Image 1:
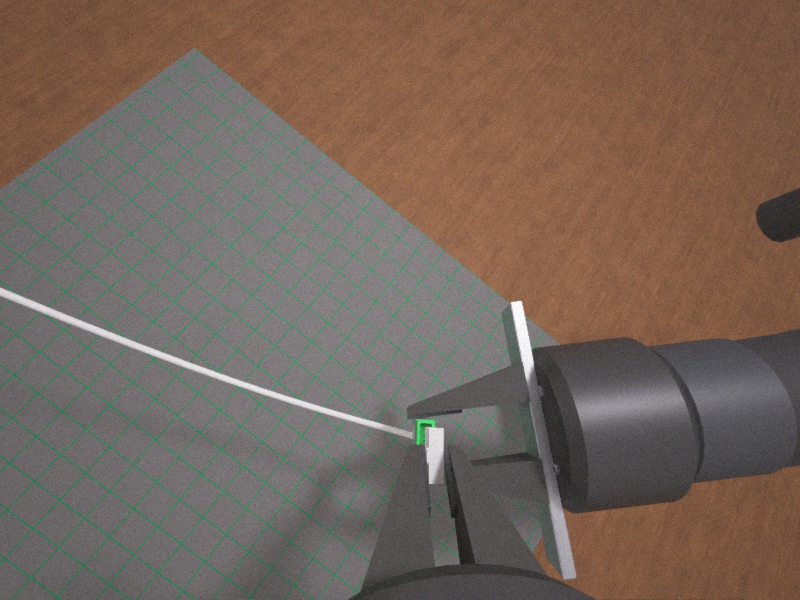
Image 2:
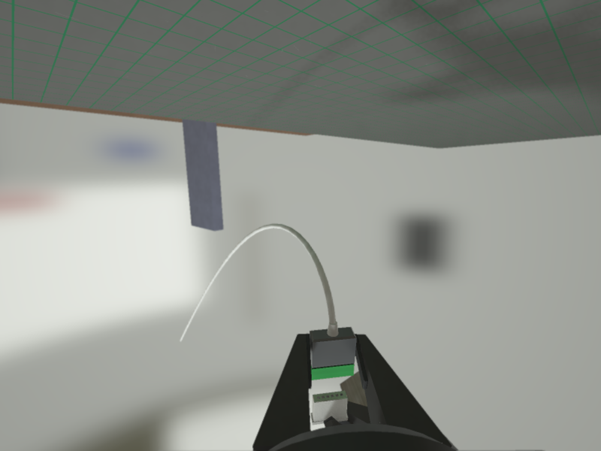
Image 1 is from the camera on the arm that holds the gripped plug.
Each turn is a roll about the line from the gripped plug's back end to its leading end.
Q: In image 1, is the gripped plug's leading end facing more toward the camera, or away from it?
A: away
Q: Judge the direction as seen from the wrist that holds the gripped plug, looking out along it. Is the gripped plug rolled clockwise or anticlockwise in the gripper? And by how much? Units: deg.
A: 0°
